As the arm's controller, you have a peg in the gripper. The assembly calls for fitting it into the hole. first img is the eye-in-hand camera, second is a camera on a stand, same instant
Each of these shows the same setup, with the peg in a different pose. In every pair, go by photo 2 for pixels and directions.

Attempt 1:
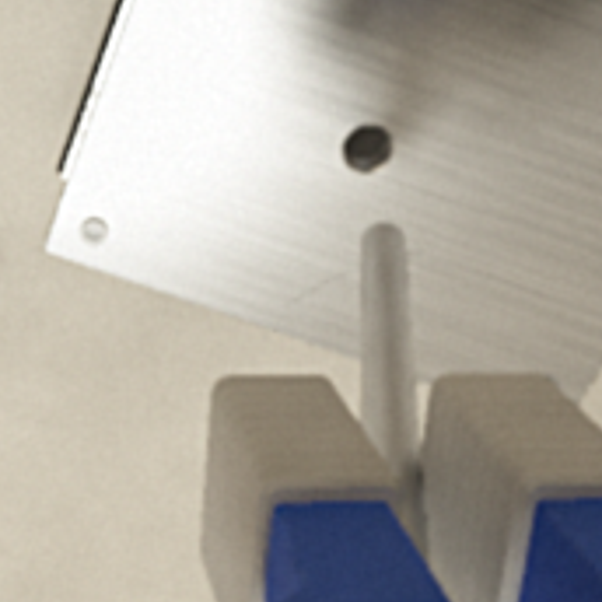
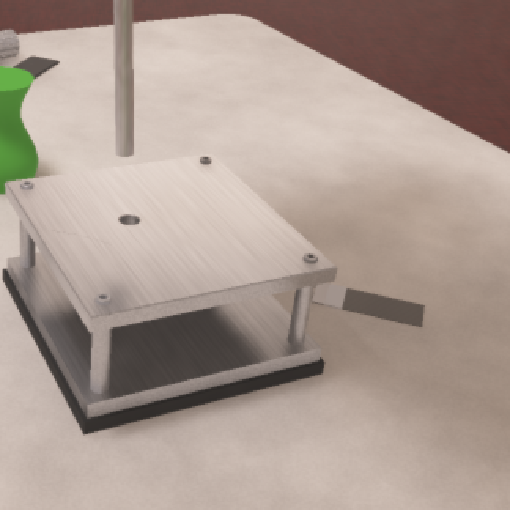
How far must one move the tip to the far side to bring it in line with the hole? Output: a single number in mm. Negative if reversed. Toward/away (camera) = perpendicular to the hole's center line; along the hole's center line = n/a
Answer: 2.2

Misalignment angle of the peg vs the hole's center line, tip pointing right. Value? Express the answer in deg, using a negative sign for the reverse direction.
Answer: 3

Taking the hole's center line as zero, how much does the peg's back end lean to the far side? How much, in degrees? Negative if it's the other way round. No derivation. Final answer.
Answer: 4

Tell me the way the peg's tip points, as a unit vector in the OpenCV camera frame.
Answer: [-0.01, 0.89, 0.45]

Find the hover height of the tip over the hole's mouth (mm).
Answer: 22.2 mm

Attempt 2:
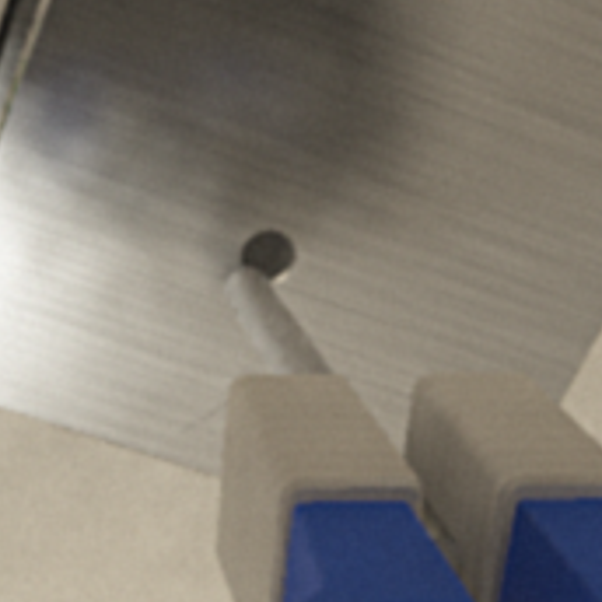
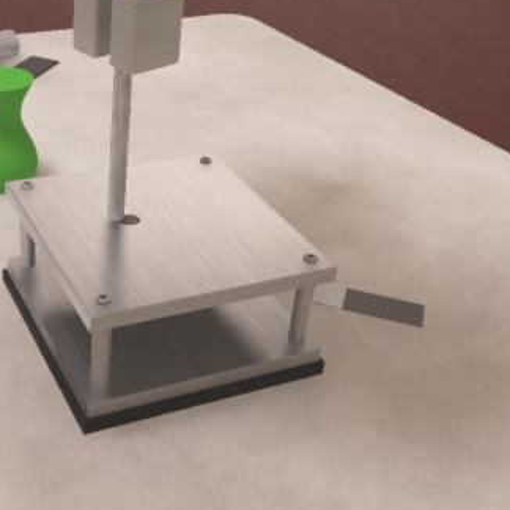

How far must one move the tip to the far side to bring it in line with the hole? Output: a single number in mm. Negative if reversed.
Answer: 0.6

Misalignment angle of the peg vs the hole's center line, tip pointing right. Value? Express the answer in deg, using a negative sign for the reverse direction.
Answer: 0

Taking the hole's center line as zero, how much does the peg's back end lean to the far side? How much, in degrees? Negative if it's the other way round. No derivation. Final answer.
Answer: 0

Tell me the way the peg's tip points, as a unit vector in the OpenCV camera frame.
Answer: [-0.07, 0.86, 0.51]

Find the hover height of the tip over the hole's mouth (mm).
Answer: 1.2 mm

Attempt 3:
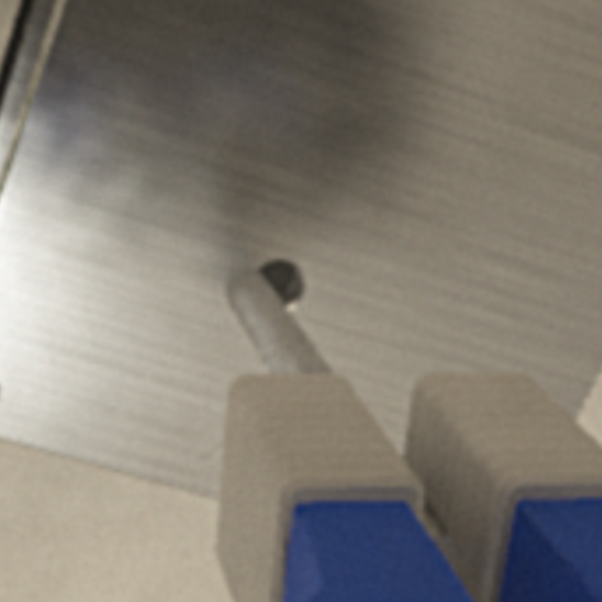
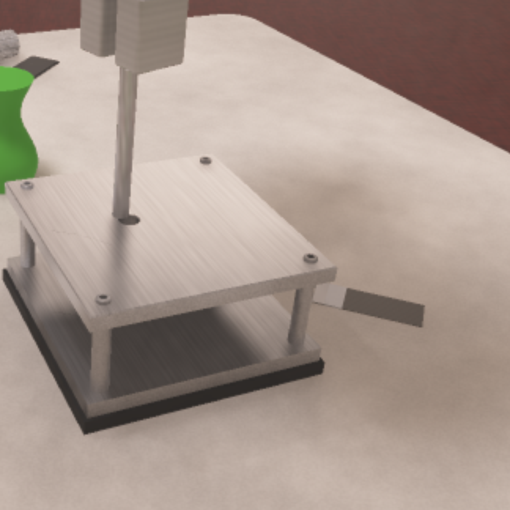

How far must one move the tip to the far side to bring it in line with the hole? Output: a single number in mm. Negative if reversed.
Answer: -2.4

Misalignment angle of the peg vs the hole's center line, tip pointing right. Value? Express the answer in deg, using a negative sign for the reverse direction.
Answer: 0

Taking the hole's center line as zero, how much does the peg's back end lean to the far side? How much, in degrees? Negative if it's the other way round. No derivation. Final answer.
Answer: 0

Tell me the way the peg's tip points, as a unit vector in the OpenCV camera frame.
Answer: [-0.07, 0.86, 0.51]

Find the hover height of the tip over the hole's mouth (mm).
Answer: 0.2 mm

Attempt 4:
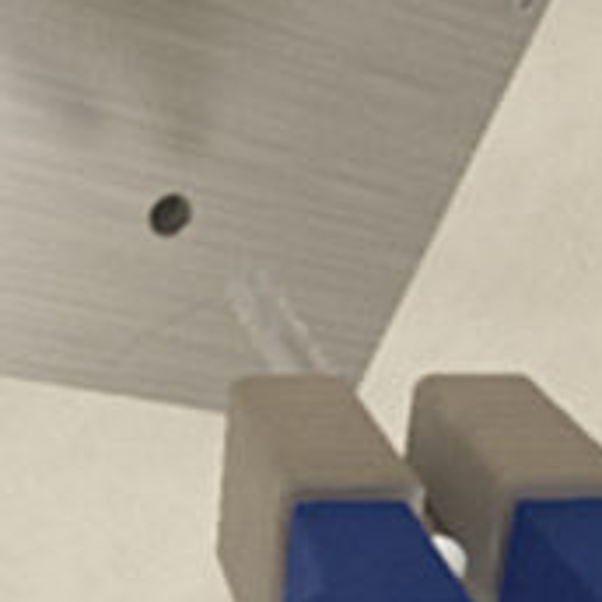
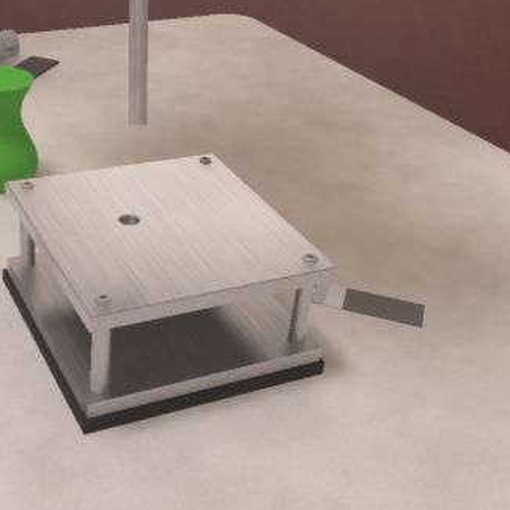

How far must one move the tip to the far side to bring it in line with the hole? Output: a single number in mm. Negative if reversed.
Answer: -3.6

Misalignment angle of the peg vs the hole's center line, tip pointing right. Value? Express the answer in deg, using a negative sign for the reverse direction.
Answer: 3

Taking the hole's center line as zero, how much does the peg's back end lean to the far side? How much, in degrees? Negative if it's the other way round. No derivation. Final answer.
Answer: 16

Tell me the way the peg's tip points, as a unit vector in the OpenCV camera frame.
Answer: [-0.01, 0.97, 0.26]

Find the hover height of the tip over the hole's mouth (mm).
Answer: 29.0 mm

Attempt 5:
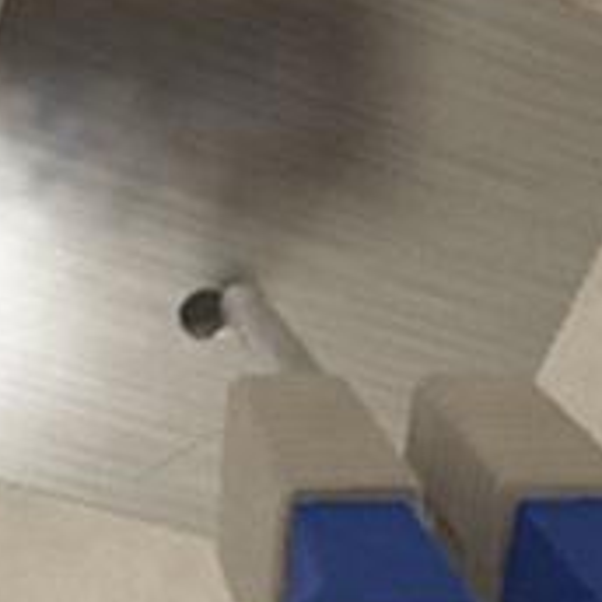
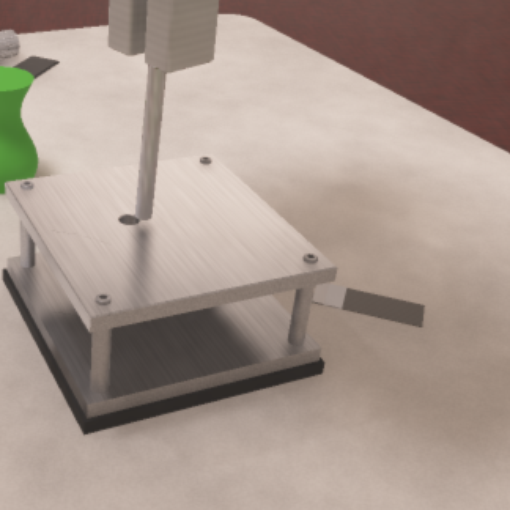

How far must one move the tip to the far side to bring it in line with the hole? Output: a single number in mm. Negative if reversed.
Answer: 1.4

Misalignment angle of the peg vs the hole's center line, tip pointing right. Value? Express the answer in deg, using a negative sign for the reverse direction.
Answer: -1

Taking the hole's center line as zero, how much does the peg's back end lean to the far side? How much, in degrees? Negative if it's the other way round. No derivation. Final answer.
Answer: 1

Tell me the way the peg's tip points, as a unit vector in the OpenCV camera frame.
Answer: [-0.09, 0.86, 0.49]

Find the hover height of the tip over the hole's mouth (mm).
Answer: 2.3 mm

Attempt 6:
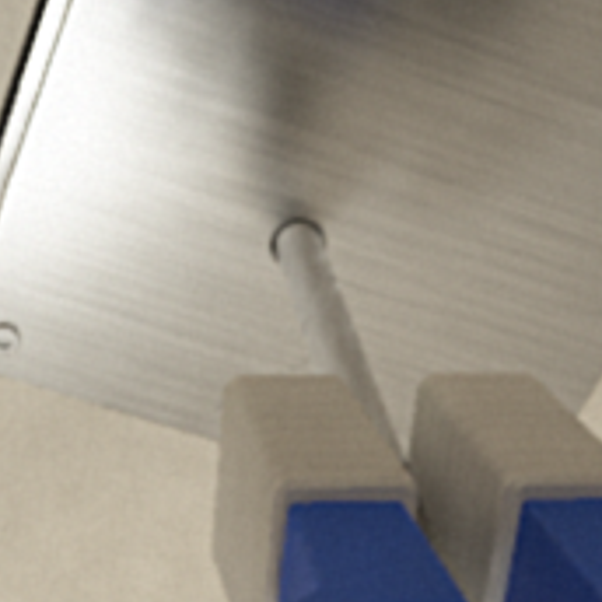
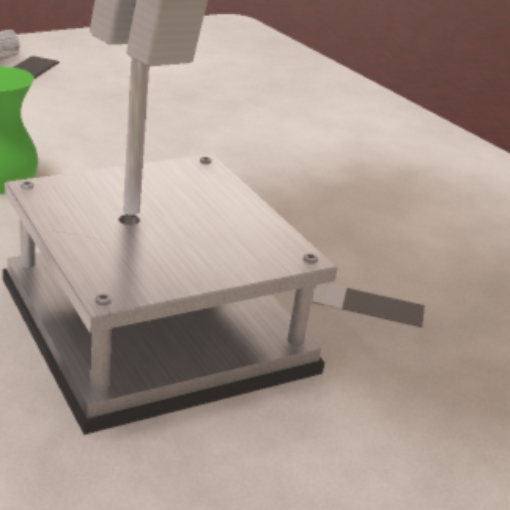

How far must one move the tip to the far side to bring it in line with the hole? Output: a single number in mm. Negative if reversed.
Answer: -1.1

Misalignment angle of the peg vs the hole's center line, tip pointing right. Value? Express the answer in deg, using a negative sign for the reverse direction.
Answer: 0

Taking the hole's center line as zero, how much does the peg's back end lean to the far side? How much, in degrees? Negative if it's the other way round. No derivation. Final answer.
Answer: 1

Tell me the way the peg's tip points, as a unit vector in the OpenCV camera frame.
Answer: [-0.07, 0.87, 0.49]

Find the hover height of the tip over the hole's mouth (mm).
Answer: 2.3 mm
